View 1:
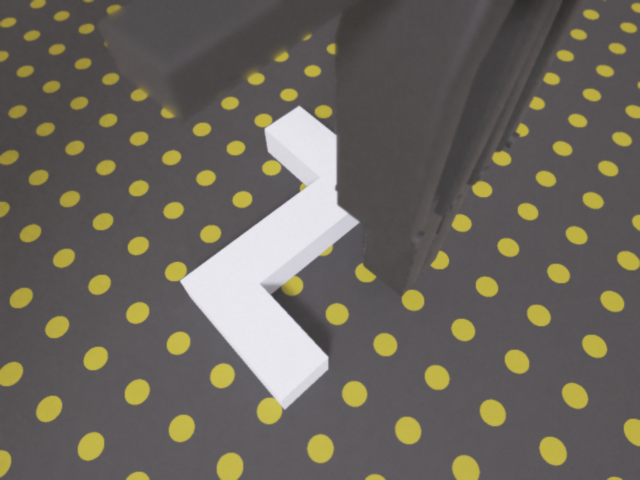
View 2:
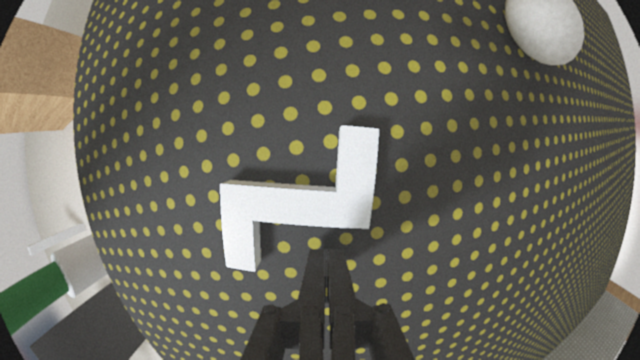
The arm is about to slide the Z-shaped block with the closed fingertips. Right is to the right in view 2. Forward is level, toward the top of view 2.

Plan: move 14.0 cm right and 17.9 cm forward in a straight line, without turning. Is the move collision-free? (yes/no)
no
